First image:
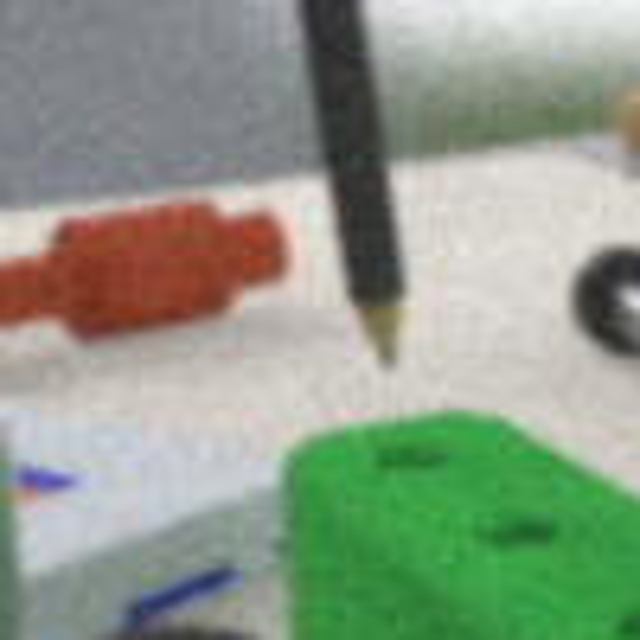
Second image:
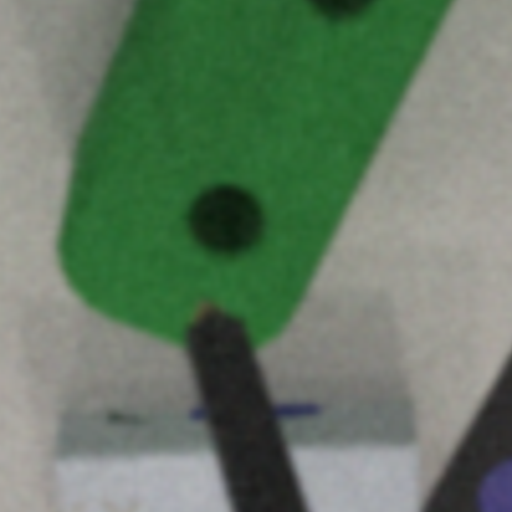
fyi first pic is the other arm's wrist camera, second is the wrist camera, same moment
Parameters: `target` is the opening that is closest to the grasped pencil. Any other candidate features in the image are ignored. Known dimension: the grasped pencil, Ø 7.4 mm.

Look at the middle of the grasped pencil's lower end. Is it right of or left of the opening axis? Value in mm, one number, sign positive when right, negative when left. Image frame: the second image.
-2
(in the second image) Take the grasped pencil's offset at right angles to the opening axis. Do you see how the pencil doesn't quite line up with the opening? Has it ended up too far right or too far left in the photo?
It's ended up too far left.
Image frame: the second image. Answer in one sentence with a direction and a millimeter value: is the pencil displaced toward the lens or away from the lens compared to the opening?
It is displaced 5 mm away from the lens.
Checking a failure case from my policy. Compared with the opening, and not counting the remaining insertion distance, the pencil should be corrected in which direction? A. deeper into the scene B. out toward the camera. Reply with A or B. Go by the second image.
B
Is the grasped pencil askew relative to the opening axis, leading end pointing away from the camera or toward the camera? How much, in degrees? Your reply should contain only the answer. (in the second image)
away, 1°
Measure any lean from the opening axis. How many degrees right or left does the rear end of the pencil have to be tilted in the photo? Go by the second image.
9° left.
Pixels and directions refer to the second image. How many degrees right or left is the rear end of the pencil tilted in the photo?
9° right.
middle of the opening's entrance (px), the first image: (412, 457)
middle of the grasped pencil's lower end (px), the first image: (390, 371)
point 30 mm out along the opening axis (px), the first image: (401, 198)
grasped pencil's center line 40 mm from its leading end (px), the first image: (335, 37)
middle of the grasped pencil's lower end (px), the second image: (204, 300)
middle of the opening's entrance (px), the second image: (226, 222)
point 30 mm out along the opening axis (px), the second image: (221, 350)
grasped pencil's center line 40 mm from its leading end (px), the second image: (262, 489)
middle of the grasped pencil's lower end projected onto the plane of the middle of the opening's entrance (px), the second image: (205, 265)
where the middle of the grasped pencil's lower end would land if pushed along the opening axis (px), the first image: (393, 444)
